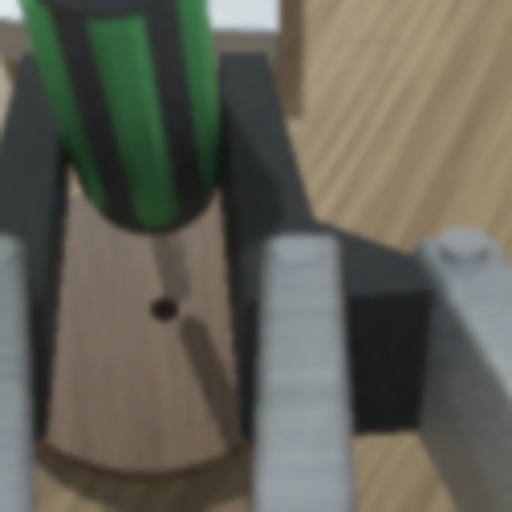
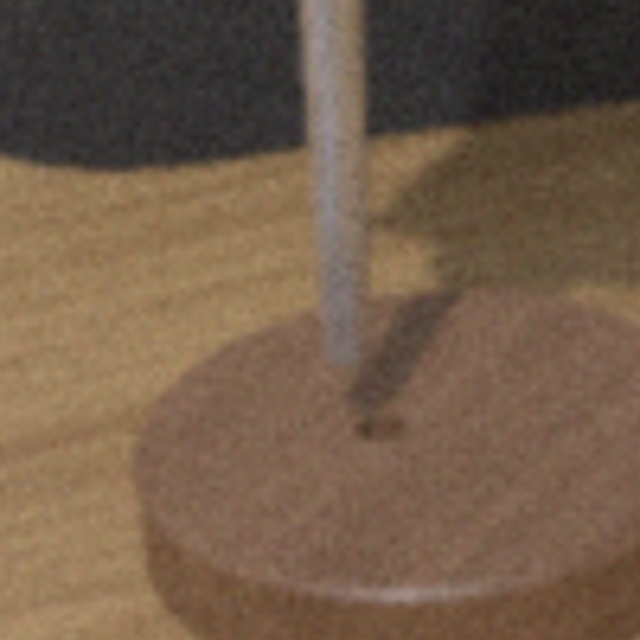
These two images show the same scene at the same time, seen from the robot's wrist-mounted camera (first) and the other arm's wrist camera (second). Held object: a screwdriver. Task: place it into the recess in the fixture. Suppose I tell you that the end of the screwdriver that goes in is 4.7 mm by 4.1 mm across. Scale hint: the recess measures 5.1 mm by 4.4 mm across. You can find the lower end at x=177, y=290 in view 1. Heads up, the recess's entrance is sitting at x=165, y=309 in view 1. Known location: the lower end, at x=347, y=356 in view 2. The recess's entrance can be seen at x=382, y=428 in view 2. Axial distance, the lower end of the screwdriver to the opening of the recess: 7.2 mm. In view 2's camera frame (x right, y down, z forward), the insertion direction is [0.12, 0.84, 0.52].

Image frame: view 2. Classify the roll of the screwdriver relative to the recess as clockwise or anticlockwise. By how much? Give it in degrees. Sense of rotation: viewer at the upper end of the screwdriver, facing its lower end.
Unclear from this view: somewhere between 14 degrees clockwise and 20 degrees anticlockwise. A closer look or another angle would help.
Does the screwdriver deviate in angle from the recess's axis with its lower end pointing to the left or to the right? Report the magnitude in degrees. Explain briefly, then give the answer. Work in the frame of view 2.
Lower end at x=347, y=356
30 mm back along its center line: x=332, y=32
If it were straight, that would be at x=318, y=29
The difference has a component of 14.0 px to the right
At about 12.56 px/mm, that's 14.0 / 12.56 = 1.1 mm
Its upper end leans asin(1.1 / 30) = 2° that way, so its lower end points to the left
Answer: Left, 2 degrees
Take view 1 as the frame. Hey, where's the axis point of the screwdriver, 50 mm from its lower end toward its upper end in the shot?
x=156, y=191
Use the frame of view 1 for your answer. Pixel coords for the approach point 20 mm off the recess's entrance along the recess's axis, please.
x=162, y=276
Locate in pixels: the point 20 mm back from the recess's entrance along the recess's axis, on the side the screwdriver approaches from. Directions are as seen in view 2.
x=364, y=221
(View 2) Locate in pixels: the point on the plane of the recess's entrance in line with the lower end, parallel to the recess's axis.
x=354, y=428
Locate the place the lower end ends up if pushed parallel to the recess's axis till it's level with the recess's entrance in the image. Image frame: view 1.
x=178, y=301
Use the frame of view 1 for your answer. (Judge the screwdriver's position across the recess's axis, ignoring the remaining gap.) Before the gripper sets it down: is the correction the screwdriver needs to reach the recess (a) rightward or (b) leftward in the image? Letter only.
b
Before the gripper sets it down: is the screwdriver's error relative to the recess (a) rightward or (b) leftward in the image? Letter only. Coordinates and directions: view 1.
a
